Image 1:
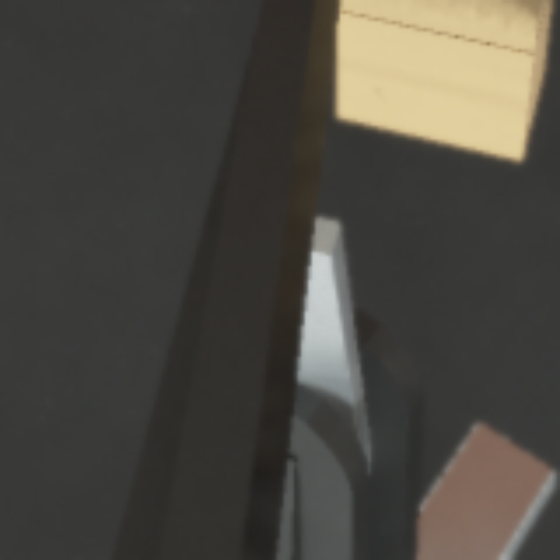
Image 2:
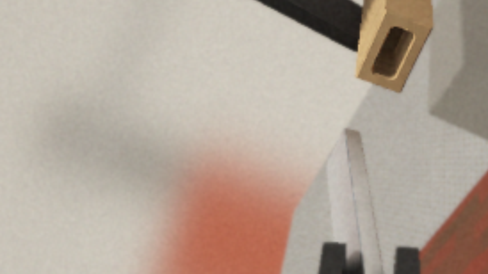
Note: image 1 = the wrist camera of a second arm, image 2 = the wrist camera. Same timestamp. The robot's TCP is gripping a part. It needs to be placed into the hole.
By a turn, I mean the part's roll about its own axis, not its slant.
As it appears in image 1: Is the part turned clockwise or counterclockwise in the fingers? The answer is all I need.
counterclockwise
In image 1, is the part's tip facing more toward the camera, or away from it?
toward
